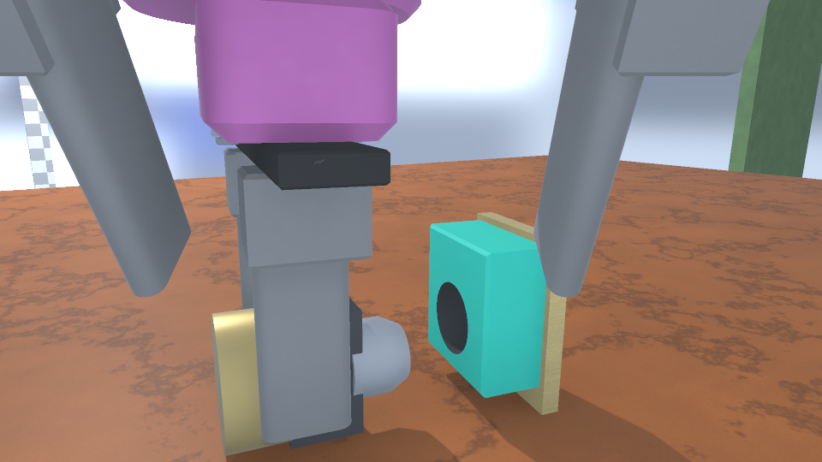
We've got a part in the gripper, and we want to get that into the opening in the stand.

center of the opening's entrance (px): (451, 317)
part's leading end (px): (399, 350)
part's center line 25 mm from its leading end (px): (320, 364)
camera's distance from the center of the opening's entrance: 18.4 cm
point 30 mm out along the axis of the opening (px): (365, 330)
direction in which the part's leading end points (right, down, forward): [0.92, -0.08, 0.38]
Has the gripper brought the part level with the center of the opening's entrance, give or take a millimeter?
no
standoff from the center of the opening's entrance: 21 mm
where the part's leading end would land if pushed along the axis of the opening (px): (461, 340)
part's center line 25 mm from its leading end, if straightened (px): (319, 363)
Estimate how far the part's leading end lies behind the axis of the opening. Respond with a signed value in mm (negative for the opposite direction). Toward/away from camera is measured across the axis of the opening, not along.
-5
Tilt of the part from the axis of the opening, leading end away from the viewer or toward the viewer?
away
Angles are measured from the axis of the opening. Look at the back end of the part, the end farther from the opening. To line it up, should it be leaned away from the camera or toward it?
Away
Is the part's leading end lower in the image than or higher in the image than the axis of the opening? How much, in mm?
8 mm lower
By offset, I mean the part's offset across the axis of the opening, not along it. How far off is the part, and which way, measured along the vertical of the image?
8 mm toward the bottom
